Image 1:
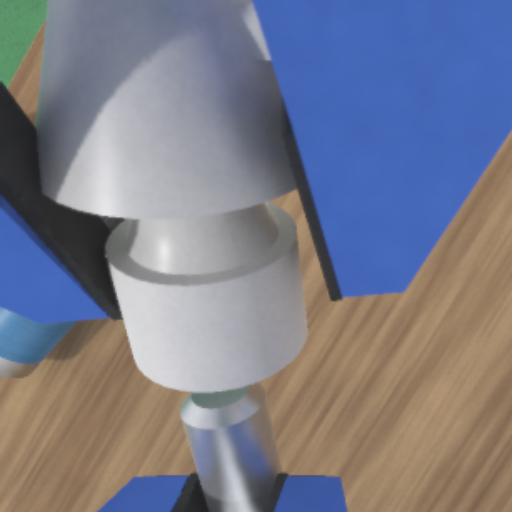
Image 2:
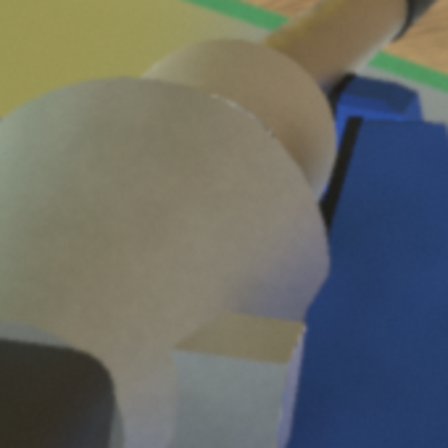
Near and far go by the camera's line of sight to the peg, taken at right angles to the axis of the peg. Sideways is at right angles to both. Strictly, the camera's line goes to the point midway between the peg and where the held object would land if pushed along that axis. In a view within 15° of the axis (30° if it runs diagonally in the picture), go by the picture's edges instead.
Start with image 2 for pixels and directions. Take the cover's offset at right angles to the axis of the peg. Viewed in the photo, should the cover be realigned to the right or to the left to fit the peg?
Left
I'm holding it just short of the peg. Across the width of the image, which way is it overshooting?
To the right.
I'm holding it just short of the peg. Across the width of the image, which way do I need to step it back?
To the left.
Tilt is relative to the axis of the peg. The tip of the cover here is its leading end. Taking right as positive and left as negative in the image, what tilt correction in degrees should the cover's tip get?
4°
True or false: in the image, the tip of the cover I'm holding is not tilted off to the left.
False
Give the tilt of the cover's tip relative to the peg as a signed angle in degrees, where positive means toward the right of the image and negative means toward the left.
-4°
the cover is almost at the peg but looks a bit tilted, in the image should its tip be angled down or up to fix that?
its tip should be angled down.
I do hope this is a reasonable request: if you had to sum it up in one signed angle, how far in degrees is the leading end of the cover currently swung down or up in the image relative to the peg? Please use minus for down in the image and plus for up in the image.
+4°
